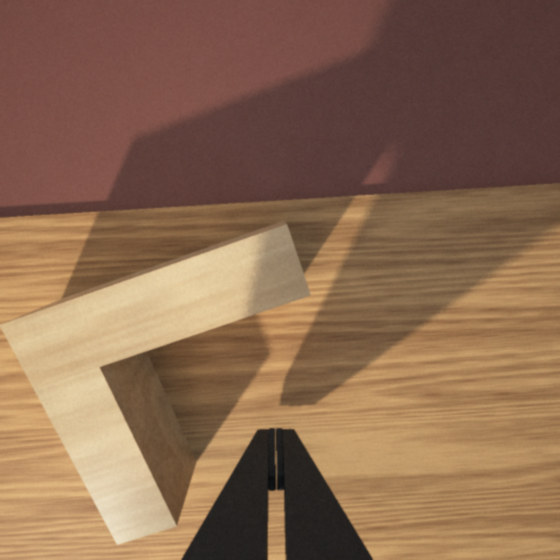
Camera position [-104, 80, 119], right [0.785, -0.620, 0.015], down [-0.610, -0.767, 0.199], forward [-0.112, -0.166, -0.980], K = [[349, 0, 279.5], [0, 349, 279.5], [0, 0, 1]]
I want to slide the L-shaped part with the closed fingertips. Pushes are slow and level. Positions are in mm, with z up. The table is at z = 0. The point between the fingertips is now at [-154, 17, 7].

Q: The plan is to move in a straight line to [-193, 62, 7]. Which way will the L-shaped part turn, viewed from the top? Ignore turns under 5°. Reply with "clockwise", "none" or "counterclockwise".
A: clockwise

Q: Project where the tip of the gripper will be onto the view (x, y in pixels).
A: [106, 409]

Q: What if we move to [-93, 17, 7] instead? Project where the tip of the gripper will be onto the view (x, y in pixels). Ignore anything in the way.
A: [415, 335]
